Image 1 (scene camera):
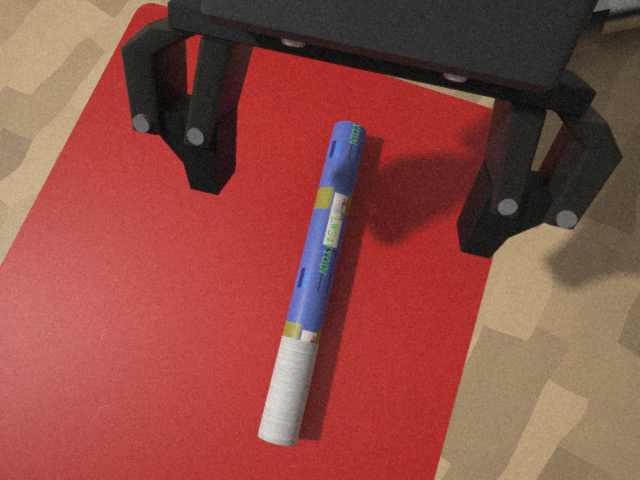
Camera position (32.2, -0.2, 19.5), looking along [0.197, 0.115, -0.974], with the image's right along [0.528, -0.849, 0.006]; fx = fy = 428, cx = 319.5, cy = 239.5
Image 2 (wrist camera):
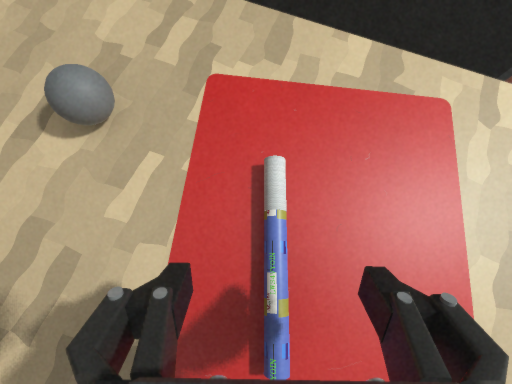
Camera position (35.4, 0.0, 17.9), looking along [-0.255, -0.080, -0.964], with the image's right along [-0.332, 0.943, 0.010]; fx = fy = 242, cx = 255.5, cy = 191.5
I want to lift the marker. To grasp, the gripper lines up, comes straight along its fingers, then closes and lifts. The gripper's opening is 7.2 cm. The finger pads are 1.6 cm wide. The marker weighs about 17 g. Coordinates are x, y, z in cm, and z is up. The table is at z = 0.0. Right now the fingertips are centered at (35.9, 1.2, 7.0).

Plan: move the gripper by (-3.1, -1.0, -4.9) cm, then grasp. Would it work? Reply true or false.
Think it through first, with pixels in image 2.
Open fingertips: (215, 220) and (324, 222)
Their height above the table: 2.1 cm
Way in: clear.
The fingers overlap it by 0.1 cm from their tips.
They meet a corner or a slope.
That's too steep for friction to hold.
Answer: false
